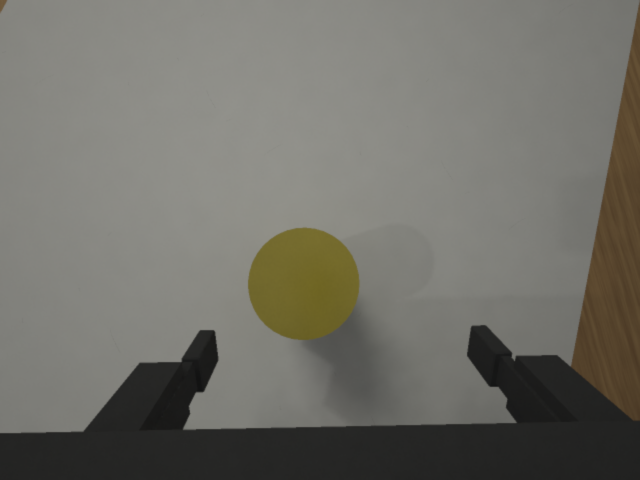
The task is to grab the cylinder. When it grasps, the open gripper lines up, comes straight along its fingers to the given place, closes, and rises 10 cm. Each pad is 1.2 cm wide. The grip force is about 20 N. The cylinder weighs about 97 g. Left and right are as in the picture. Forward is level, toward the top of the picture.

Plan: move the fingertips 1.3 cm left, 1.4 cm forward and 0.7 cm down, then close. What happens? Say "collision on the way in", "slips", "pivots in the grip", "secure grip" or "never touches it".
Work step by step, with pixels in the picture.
Open fingertips: (194, 310) and (429, 306)
Their height above the table: 5.6 cm
Way in: clear.
The fingers overlap it by 2.6 cm from their tips.
Width at the pads: 3.9 cm
Once gripped, the pads press on it about 15° from head-on.
Weight: about 97 g
Center of mass: (307, 283)
The pads can hold that.
Answer: secure grip

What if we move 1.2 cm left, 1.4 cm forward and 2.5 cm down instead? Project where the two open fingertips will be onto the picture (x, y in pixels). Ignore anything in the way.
(211, 307) and (419, 304)

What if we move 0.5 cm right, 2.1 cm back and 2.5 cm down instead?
(241, 380) and (456, 376)

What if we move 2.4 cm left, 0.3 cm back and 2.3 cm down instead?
(182, 343) and (397, 339)
